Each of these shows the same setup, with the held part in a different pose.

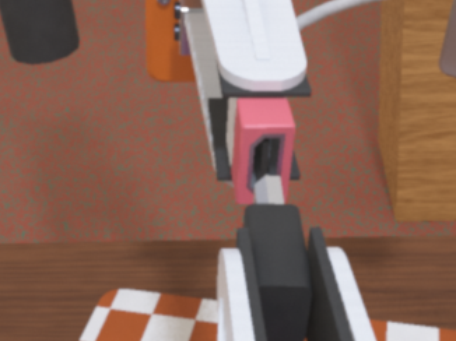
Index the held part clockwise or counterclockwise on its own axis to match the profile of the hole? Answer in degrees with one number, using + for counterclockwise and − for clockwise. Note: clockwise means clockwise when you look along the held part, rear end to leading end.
0
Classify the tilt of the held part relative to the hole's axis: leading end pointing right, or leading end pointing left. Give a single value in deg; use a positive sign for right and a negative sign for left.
+3
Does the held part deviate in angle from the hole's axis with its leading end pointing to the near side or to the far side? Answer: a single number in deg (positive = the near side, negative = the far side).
-1
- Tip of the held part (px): [264, 203]
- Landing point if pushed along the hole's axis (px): [257, 166]

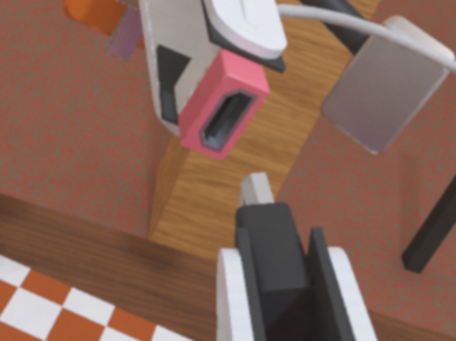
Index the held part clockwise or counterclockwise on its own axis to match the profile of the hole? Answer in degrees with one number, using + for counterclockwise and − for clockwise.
-29
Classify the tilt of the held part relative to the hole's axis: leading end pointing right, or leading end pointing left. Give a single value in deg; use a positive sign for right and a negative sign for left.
-2
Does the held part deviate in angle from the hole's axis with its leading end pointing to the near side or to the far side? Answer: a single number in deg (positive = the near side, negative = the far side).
+2
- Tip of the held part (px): [251, 200]
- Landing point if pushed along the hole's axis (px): [237, 135]

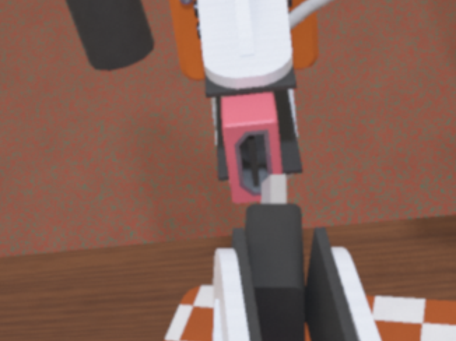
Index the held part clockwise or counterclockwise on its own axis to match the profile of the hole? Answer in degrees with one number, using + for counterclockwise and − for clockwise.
+2
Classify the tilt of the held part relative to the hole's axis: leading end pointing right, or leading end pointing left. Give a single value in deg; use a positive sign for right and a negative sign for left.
+4
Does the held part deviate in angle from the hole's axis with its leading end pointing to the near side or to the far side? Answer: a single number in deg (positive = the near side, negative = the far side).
0
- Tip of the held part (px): [274, 202]
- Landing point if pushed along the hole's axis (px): [270, 169]

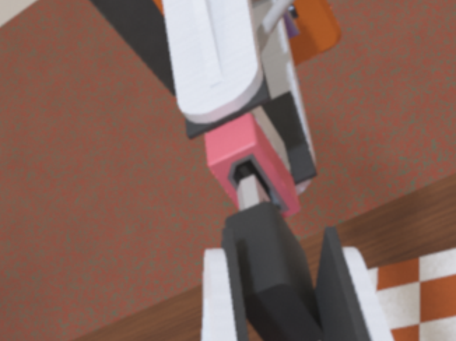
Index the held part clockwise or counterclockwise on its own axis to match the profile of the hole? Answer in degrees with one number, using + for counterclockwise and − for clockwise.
+1
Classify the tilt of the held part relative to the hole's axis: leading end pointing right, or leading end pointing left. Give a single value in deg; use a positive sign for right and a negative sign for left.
0
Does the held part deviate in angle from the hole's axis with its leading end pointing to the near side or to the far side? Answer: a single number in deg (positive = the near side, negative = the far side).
0
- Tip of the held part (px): [259, 203]
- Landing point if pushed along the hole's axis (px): [256, 189]

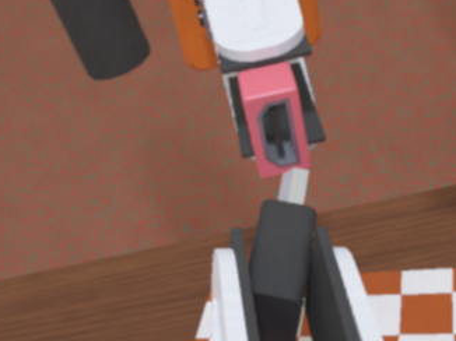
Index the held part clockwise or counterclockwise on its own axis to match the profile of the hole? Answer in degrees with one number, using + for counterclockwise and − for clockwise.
+14
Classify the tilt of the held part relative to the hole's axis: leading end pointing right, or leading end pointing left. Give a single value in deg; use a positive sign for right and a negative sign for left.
+18
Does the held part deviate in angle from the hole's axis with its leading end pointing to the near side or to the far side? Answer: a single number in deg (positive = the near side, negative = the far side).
+5
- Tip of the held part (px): [293, 192]
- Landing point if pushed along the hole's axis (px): [283, 153]

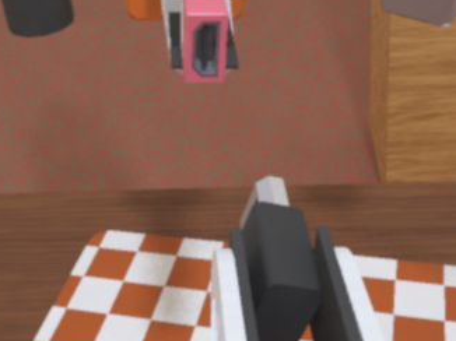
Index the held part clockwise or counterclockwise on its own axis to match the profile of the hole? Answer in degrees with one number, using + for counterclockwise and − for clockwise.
+14
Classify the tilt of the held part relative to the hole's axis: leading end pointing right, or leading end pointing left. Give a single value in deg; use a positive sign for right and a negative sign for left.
0
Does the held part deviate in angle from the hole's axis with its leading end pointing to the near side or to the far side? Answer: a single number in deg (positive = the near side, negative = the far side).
0
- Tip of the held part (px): [258, 203]
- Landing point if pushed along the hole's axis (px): [230, 52]

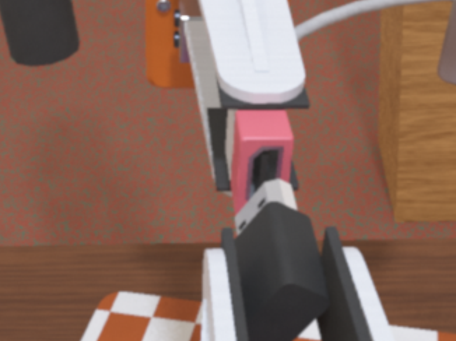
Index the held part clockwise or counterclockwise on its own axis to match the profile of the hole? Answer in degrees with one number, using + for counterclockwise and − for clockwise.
+31
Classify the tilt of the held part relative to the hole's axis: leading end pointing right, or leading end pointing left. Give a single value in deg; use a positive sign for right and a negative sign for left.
0
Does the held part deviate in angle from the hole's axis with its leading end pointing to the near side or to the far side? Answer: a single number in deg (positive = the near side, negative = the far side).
0
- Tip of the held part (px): [258, 203]
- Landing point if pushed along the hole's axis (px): [252, 167]

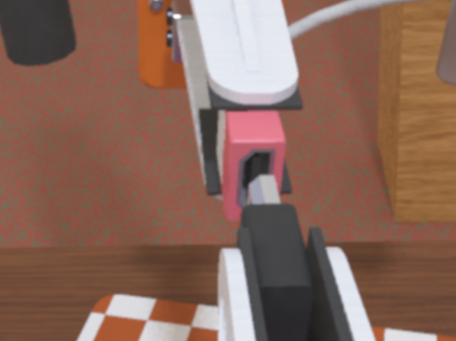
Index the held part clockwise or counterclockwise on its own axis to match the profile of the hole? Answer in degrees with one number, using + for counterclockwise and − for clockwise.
0
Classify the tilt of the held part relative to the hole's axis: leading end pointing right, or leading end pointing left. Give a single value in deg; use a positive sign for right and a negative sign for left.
0
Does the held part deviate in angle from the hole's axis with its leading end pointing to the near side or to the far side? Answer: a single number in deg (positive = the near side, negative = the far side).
0
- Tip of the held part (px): [258, 203]
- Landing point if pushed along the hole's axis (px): [254, 182]
